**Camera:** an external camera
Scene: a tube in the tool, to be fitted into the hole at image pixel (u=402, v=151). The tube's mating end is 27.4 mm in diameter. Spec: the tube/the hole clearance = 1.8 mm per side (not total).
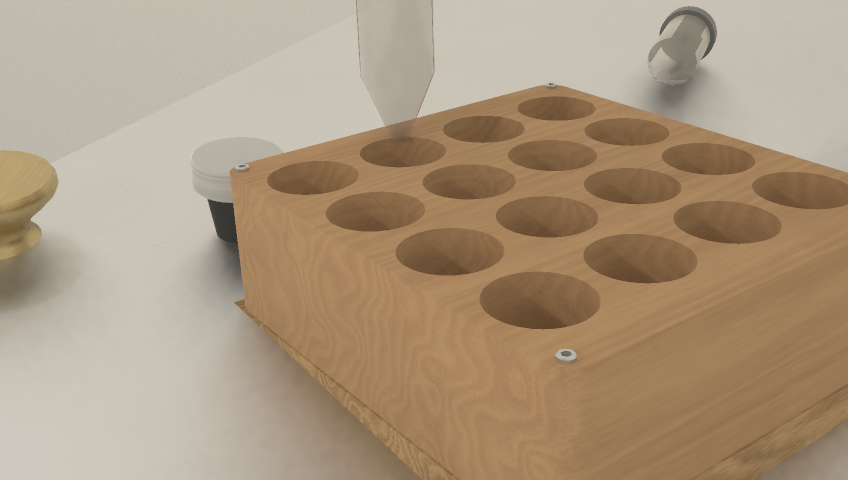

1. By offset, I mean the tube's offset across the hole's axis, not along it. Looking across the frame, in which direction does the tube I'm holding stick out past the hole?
To the left.
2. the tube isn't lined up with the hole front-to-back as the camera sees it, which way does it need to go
forward, toward the camera
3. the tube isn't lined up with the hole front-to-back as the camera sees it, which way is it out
back, away from the camera
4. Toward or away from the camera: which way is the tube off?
Away from the camera
